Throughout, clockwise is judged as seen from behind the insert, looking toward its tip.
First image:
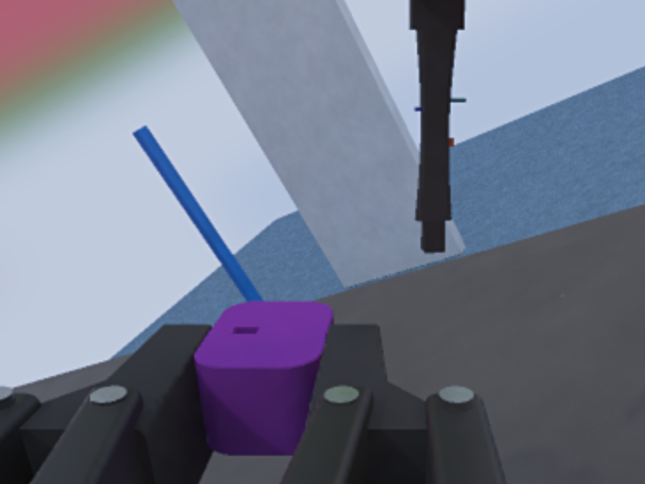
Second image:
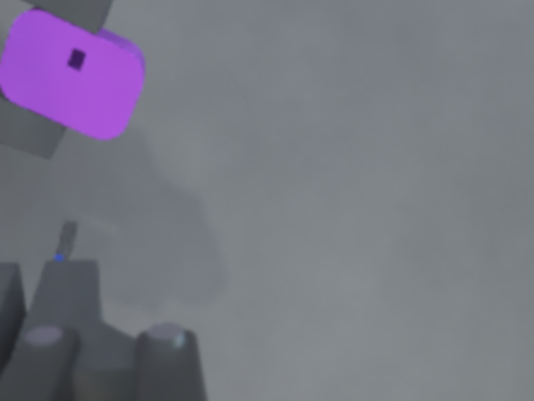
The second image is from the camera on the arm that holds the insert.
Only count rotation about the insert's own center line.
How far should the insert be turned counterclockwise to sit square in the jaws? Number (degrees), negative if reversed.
13

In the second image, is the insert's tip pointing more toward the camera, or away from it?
Away

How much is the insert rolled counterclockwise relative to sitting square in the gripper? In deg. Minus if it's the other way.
-13
